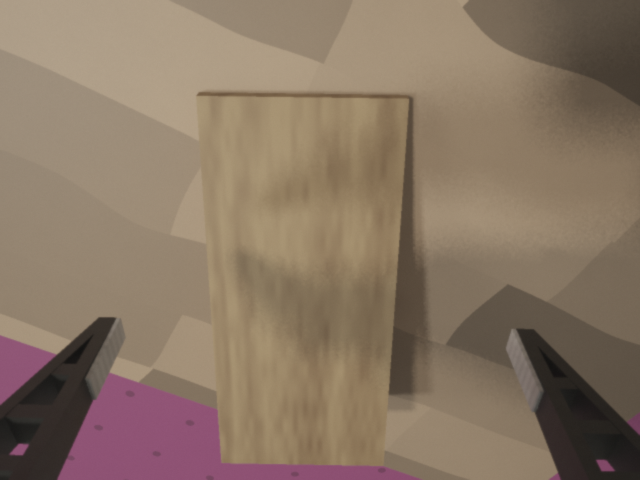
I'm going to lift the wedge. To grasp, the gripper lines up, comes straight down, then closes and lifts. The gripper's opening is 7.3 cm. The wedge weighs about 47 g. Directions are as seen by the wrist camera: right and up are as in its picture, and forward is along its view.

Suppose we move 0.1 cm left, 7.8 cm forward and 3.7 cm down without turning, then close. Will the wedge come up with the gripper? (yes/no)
yes

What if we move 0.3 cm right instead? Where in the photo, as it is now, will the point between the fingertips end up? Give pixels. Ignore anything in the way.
(333, 333)

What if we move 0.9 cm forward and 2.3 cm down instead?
(316, 434)

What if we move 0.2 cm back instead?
(316, 334)

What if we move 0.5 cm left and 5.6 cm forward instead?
(302, 298)
